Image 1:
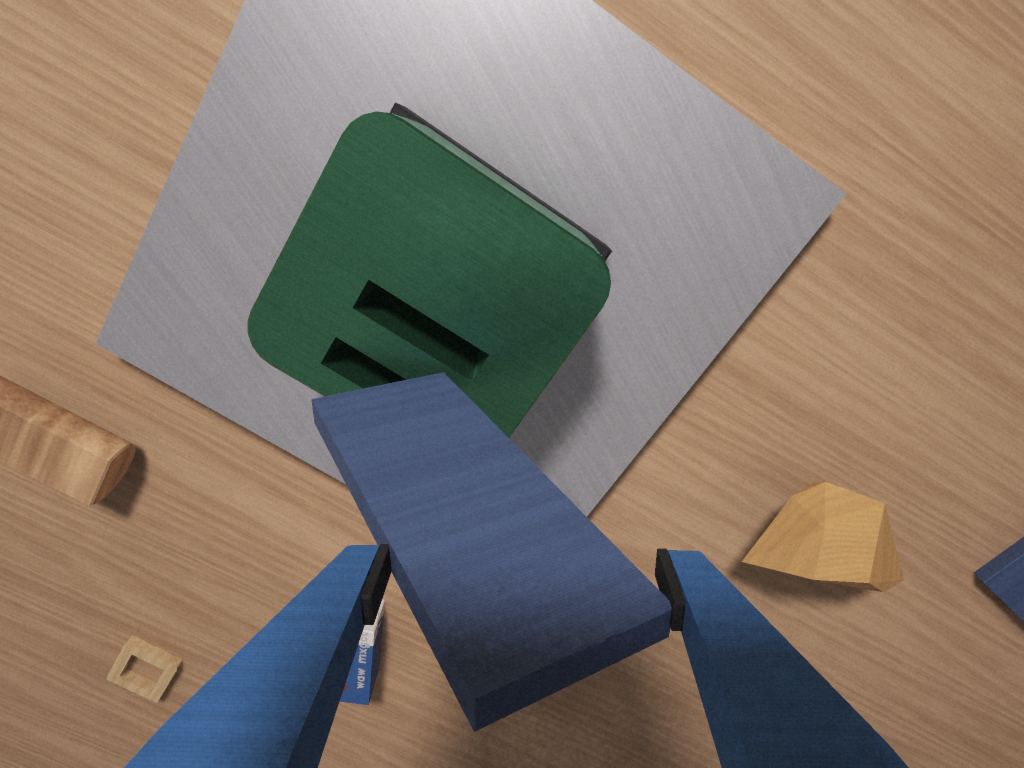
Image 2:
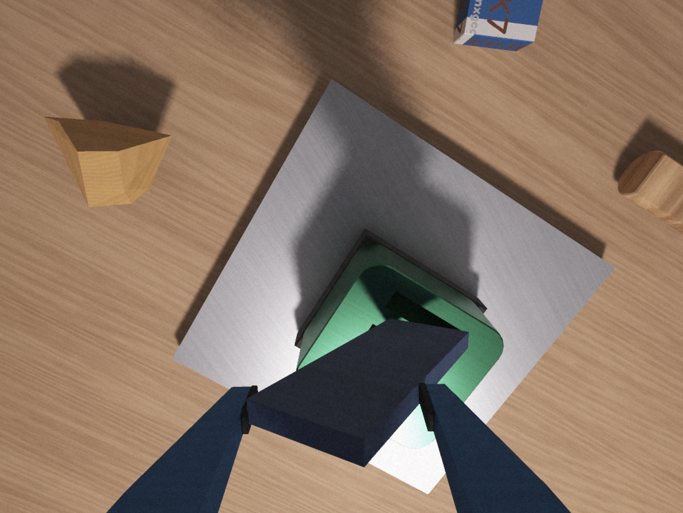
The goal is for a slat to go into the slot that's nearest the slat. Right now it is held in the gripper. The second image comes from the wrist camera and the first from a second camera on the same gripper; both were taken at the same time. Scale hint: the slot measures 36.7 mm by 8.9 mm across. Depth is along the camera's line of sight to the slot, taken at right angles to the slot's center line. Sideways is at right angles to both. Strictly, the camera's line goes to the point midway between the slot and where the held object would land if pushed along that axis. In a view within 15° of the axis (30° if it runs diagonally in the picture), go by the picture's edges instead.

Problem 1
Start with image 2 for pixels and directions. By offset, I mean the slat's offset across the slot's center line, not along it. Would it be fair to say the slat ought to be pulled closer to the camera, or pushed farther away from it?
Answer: pulled
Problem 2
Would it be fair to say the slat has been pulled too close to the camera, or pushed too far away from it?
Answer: pushed
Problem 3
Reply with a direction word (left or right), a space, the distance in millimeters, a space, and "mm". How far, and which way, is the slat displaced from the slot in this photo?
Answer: left 1.1 mm
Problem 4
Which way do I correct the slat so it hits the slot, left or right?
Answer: right
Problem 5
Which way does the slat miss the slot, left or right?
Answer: left
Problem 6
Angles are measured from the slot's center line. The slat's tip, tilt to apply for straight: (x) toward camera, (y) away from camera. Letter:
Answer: x
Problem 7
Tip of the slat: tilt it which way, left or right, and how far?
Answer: 24° to the left
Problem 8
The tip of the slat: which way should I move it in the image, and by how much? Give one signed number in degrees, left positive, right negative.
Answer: 24°
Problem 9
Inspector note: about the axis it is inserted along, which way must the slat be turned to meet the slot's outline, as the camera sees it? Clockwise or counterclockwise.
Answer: clockwise
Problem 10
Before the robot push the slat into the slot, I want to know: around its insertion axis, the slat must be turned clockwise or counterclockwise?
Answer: Clockwise
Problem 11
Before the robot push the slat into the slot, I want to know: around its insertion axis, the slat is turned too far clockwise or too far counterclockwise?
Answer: Too far counterclockwise
